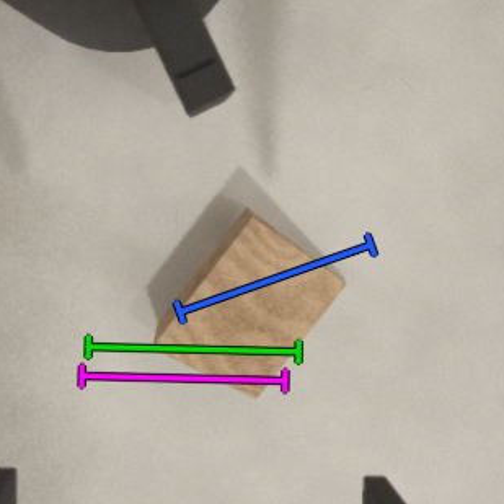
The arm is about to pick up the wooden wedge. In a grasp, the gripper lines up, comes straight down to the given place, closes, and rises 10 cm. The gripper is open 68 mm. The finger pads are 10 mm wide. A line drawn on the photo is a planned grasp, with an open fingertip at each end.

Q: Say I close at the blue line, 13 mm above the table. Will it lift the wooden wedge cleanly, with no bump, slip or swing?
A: No.
